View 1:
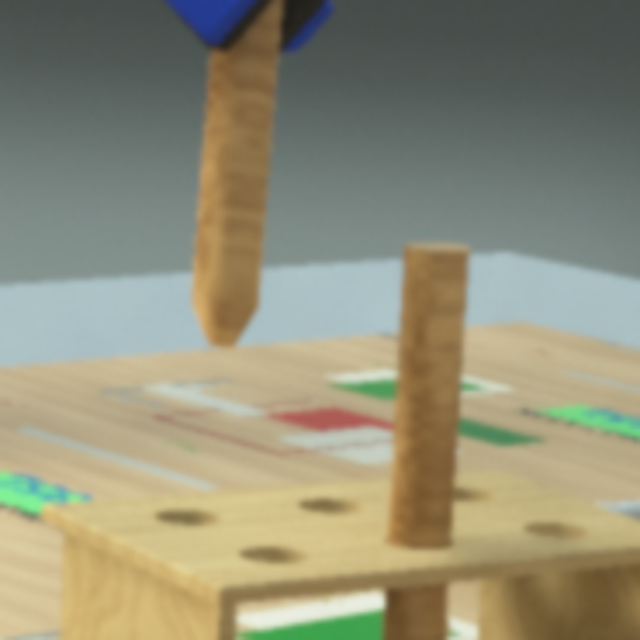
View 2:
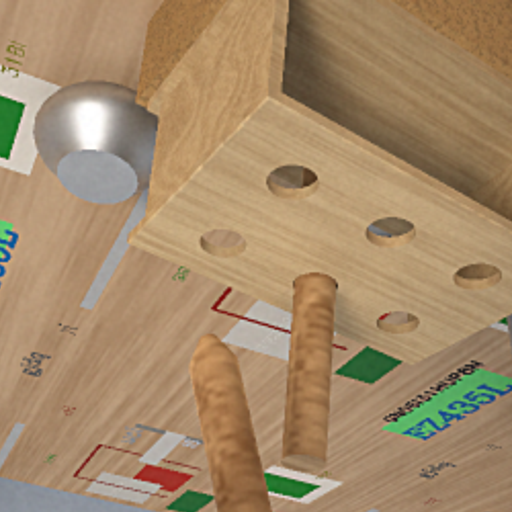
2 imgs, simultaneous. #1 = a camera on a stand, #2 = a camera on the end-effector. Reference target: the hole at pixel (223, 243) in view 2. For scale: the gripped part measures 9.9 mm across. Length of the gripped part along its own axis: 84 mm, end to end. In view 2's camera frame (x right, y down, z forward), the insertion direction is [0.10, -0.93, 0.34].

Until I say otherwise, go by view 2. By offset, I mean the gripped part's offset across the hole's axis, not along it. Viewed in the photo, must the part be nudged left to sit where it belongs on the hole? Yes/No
No
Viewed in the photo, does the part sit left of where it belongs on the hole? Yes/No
Yes
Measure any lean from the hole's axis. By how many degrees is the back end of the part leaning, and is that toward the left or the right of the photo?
15°, toward the right.
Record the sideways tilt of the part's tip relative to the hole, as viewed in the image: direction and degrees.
Left, 15°
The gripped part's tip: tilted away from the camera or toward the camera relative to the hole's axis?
away
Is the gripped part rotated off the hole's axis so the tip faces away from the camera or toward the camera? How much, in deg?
away, 7°
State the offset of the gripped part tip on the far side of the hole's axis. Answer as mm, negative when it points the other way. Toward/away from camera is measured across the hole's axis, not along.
-10
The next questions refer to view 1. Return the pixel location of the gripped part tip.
(221, 345)
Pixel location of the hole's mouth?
(273, 555)
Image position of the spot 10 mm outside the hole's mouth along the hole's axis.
(277, 489)
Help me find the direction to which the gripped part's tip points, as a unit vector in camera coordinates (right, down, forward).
[-0.08, 1.00, -0.02]
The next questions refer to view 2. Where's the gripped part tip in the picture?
(208, 339)
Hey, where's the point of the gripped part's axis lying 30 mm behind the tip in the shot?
(235, 469)
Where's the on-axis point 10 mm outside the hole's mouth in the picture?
(219, 281)
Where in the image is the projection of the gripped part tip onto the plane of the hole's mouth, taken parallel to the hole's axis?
(221, 215)
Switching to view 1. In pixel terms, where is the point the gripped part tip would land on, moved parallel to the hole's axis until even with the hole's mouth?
(213, 545)
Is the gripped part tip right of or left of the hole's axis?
left
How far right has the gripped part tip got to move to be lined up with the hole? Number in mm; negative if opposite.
9
